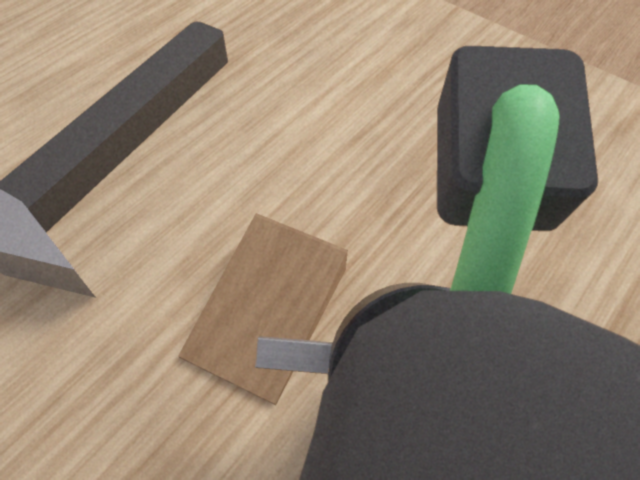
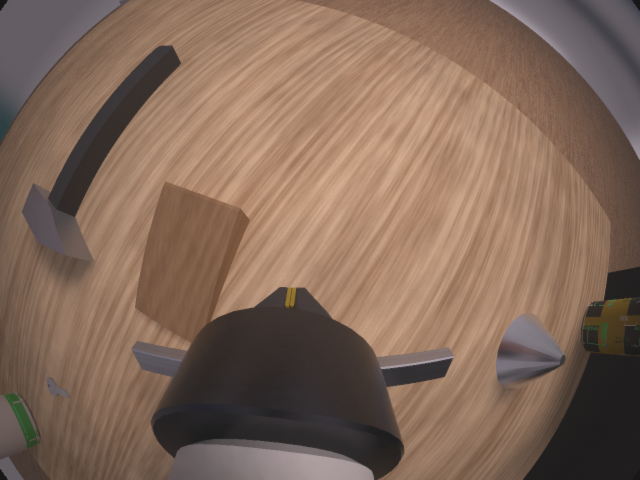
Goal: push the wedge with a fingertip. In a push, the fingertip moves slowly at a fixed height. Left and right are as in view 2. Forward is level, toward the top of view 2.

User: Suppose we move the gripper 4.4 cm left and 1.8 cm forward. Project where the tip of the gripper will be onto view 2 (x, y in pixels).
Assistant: (213, 263)

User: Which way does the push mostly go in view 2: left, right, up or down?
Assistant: left

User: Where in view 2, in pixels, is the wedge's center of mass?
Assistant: (187, 249)

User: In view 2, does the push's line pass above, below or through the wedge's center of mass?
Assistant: Through it

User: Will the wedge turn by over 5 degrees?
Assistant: No.
